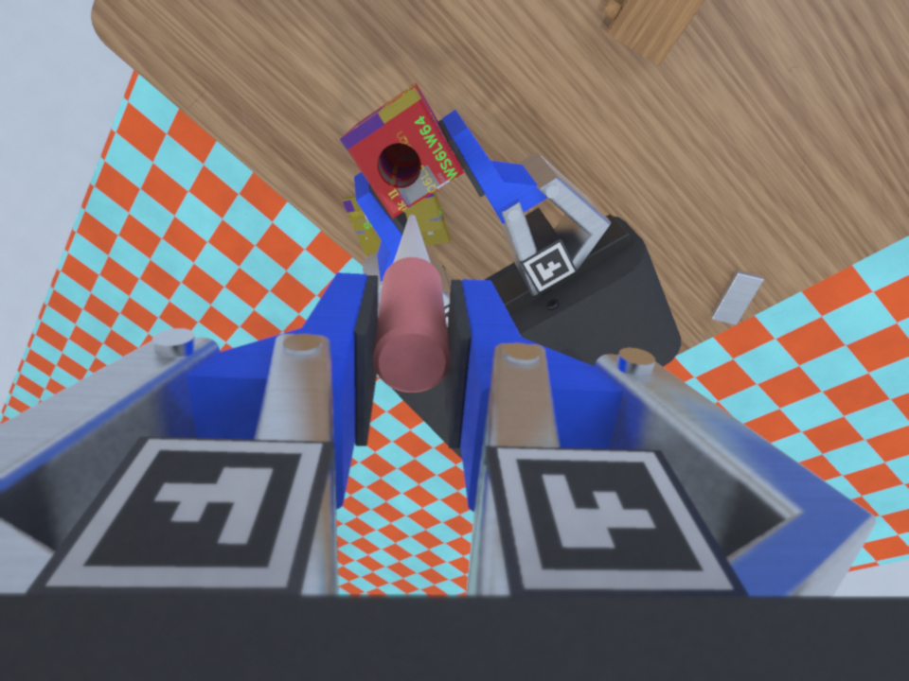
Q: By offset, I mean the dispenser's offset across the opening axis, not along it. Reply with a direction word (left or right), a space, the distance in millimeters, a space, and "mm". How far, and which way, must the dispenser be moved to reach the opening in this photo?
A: left 3.5 mm

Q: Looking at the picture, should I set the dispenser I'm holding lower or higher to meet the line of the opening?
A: higher

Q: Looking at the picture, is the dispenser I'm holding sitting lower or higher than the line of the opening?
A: lower
